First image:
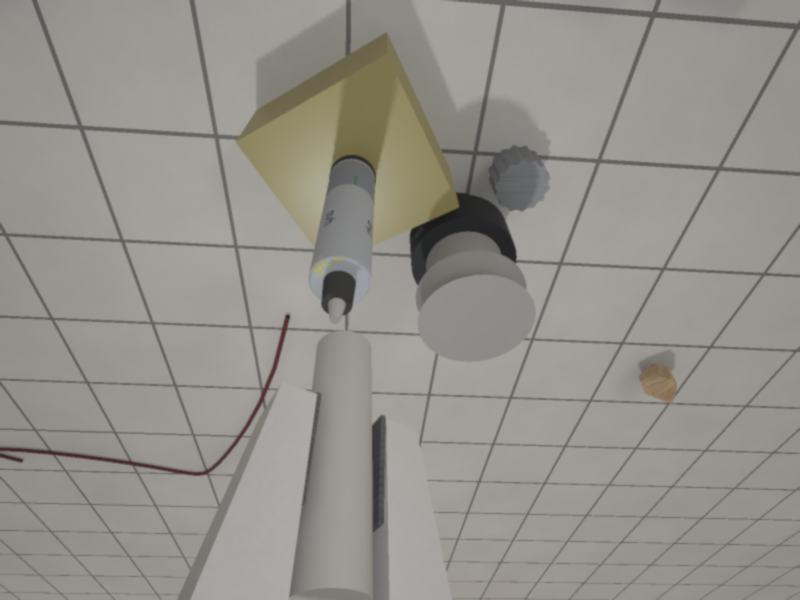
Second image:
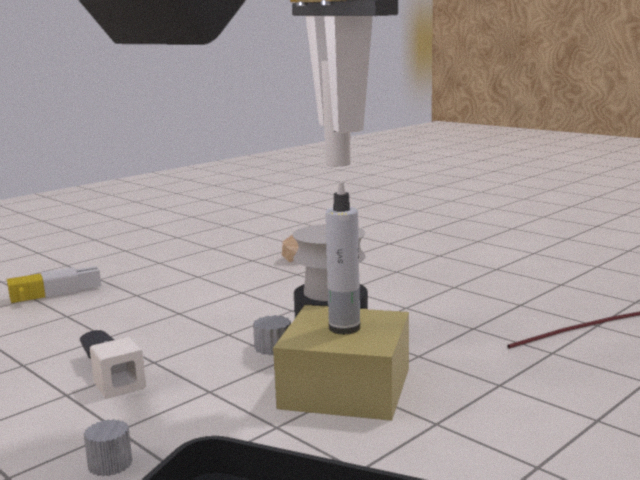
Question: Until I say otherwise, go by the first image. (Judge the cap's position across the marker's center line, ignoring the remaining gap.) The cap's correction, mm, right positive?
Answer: -3 mm
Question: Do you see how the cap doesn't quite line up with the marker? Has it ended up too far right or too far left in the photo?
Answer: It's ended up too far right.
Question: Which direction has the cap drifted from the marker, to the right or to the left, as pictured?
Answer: It has drifted to the right.
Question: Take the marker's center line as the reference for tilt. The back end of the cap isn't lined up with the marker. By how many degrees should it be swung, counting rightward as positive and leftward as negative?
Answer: -2°
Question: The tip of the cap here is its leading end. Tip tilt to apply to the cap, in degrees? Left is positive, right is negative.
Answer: -2°
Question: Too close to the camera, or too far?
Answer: Too far.
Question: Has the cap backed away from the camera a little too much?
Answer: Yes
